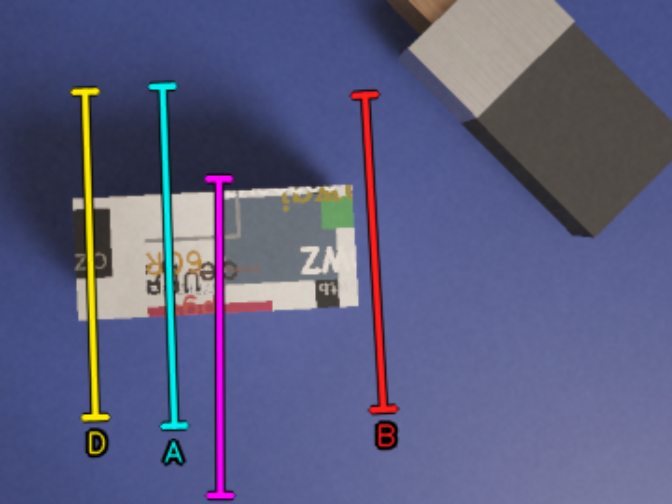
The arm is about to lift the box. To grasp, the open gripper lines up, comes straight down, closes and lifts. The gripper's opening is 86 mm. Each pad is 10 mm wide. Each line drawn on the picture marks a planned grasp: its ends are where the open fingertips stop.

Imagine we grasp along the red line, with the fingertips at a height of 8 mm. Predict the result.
The fingers miss it, and close on air.
